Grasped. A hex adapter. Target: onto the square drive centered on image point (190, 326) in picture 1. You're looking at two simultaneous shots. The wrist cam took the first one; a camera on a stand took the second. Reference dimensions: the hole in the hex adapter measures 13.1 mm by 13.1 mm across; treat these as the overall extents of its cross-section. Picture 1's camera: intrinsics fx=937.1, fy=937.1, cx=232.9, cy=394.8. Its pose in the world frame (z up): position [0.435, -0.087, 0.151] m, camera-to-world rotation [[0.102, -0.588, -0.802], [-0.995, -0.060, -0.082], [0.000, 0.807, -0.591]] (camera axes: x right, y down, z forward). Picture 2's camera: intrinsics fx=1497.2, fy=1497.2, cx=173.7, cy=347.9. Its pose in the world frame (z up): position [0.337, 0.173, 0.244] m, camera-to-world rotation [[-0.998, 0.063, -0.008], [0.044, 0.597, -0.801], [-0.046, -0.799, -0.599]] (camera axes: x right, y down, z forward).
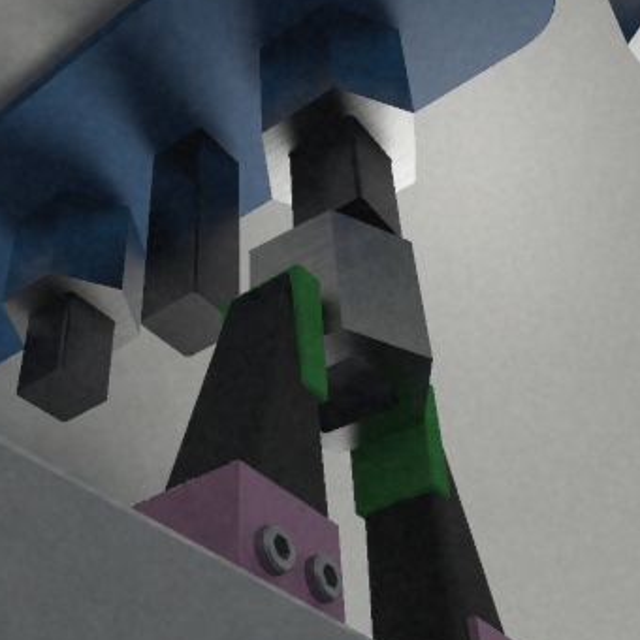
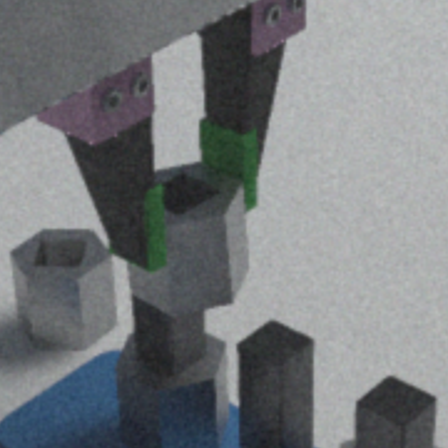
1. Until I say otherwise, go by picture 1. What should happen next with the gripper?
Tilt the hex adapter's tail end 3° to the far side, pivoting on its leading end. Roll it 5° counterclockwise, as seen from its tail end. Move the hex adapter 23 mm left and 15 mm to the far side. Then slide it straight on.
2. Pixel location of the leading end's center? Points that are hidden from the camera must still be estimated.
(329, 278)
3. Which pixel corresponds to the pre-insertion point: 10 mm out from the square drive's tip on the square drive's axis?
(188, 372)
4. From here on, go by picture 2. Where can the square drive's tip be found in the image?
(275, 342)
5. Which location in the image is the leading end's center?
(190, 281)
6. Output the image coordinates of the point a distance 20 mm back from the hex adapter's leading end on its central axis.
(182, 208)
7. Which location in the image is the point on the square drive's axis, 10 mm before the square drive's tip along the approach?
(275, 305)
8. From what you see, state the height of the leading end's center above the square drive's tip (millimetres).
3 mm
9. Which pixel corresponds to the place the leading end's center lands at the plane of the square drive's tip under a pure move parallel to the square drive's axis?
(191, 293)
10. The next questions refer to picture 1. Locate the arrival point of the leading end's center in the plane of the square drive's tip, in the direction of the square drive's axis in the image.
(328, 263)
